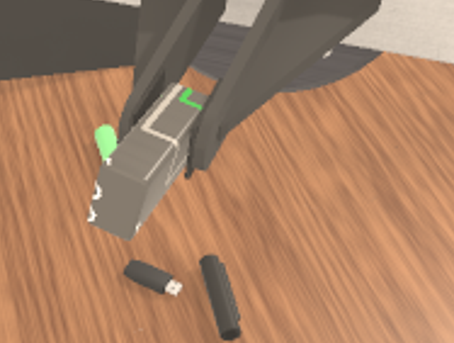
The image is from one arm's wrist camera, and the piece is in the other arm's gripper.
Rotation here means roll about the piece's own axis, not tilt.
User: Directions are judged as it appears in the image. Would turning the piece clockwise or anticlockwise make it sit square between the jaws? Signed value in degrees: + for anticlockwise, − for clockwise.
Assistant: 8

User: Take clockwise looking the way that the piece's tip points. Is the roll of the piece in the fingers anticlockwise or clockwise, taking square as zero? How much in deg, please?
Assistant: anticlockwise, 8 degrees

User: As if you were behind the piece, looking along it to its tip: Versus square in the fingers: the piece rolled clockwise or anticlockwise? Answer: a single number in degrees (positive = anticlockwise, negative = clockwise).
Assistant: 8

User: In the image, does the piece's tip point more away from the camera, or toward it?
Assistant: toward

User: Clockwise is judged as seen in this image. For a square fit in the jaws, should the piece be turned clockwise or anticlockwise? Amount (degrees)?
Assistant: anticlockwise, 8 degrees
